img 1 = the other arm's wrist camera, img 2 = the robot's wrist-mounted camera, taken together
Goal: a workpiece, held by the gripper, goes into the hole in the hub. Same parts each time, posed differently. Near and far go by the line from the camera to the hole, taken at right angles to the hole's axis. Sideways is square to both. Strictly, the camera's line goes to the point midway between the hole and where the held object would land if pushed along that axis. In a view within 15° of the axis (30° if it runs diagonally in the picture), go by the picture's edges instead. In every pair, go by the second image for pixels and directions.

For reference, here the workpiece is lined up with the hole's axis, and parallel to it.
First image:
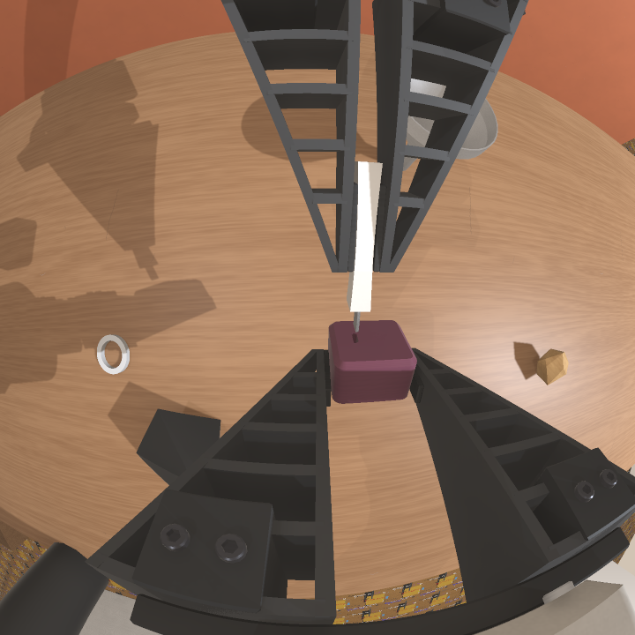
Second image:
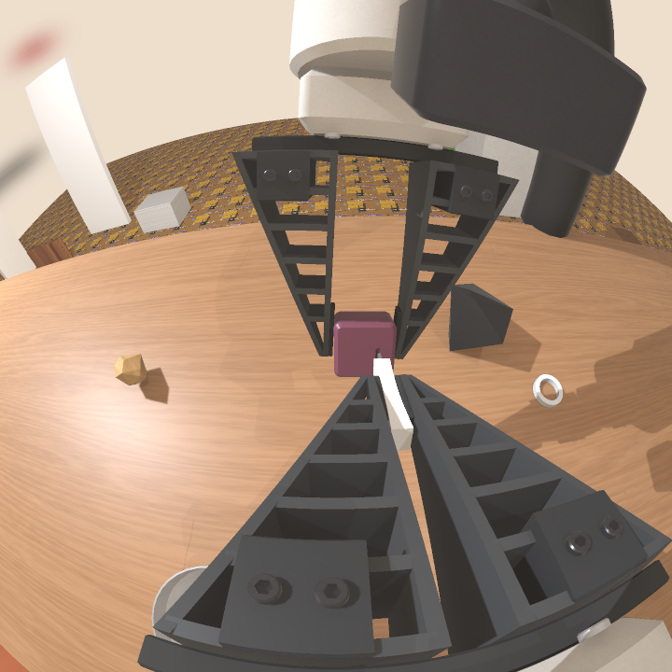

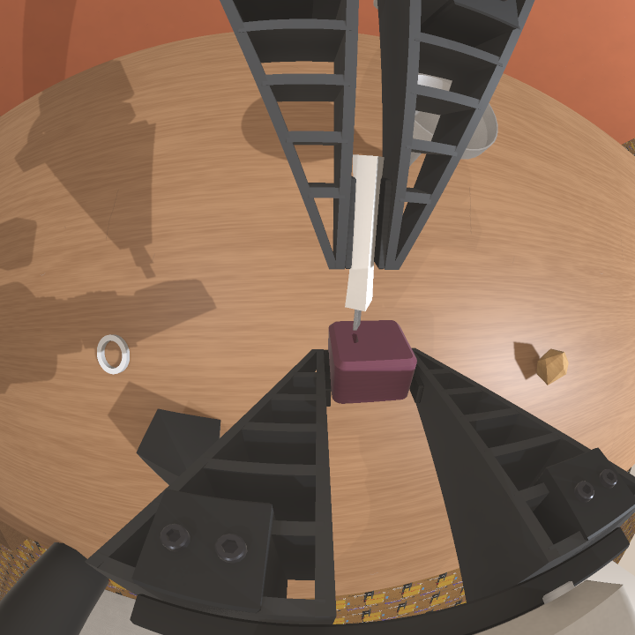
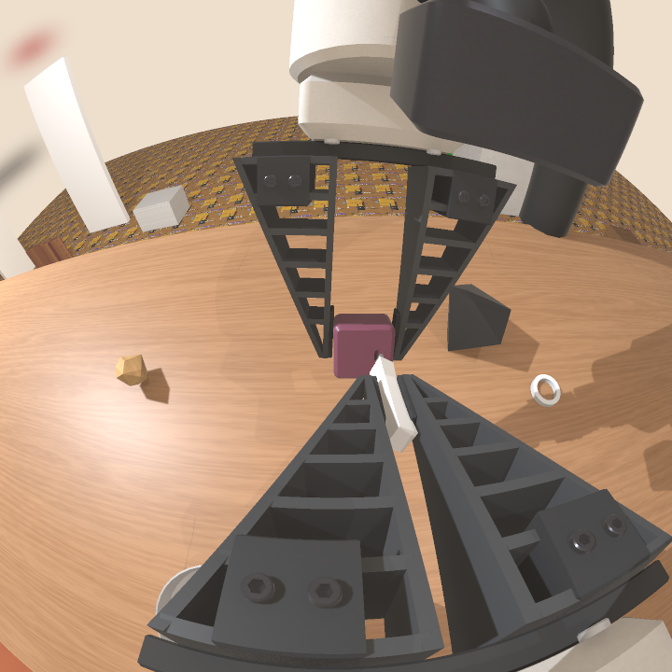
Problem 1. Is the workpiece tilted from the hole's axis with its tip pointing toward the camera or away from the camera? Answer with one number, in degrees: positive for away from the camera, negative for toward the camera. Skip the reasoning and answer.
0
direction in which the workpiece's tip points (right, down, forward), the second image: [0.00, -0.38, 0.92]

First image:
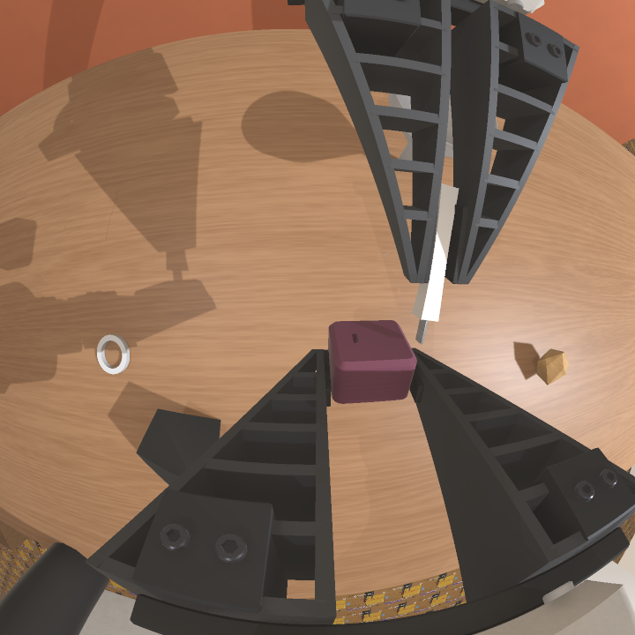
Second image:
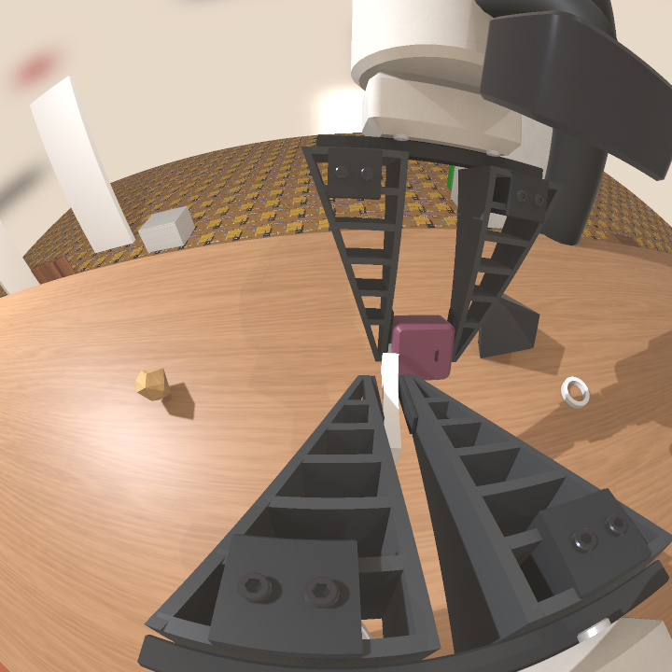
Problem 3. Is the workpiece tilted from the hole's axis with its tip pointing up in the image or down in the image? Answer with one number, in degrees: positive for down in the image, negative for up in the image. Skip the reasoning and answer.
-17
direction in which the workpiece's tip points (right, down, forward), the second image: [0.13, -0.58, 0.80]

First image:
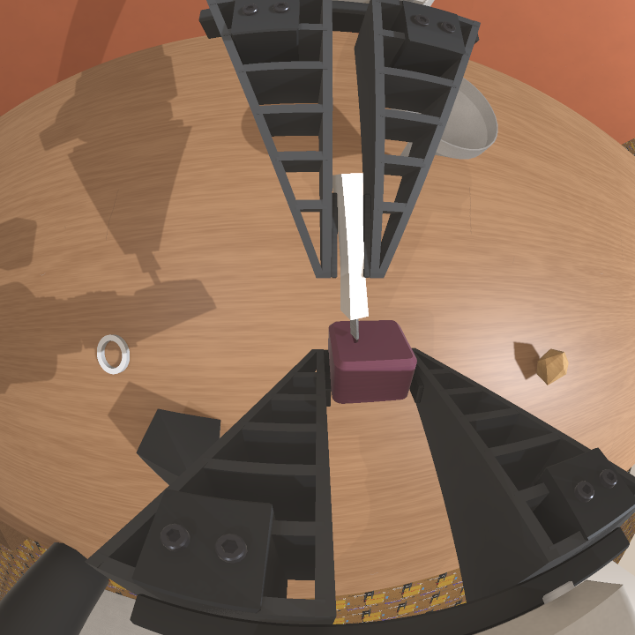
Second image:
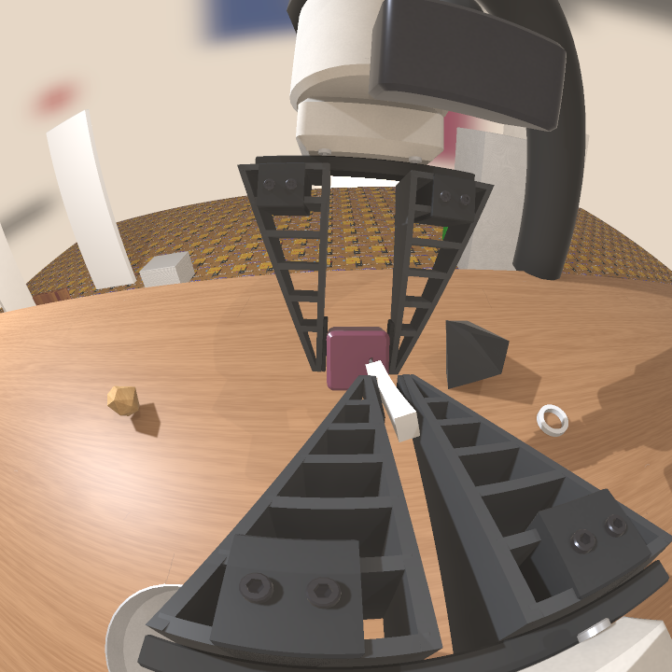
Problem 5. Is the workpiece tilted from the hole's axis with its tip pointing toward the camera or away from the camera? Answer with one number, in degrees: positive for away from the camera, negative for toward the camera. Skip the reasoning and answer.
-7
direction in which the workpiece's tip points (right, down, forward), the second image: [-0.09, -0.25, 0.96]
